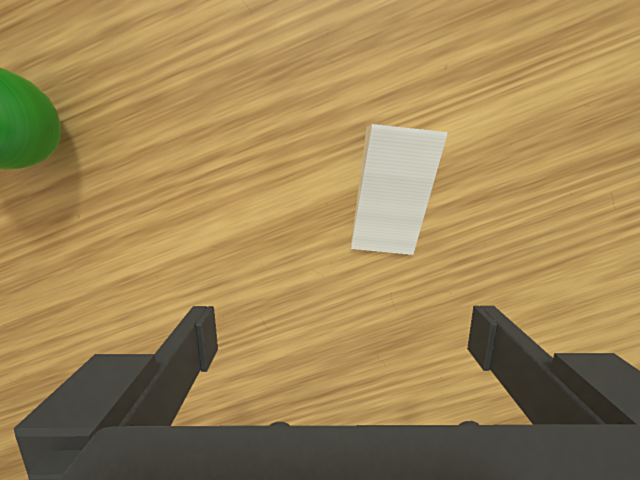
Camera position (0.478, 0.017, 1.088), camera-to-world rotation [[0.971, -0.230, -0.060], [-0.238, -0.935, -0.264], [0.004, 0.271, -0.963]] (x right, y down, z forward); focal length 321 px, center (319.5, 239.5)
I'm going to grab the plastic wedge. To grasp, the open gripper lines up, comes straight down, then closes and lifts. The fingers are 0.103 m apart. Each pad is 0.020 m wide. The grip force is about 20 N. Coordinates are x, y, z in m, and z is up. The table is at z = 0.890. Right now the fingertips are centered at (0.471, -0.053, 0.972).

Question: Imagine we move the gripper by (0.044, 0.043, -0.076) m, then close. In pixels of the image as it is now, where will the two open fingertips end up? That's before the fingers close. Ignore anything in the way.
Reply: (303, 180) and (478, 179)

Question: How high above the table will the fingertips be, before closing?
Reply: 0.007 m

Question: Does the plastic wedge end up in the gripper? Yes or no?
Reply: Yes

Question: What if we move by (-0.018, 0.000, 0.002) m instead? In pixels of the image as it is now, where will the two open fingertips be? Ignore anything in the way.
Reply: (172, 339) and (427, 339)

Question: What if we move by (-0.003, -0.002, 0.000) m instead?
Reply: (210, 333) and (461, 333)

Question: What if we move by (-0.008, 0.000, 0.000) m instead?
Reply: (198, 332) and (451, 331)

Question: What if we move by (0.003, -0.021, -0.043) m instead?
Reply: (257, 318) and (443, 318)

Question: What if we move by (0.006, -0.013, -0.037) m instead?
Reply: (257, 310) and (452, 309)

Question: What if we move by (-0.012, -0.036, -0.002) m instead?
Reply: (219, 401) and (449, 400)

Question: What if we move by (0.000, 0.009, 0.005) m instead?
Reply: (204, 314) and (472, 313)

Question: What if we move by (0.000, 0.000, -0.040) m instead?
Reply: (239, 287) and (434, 286)
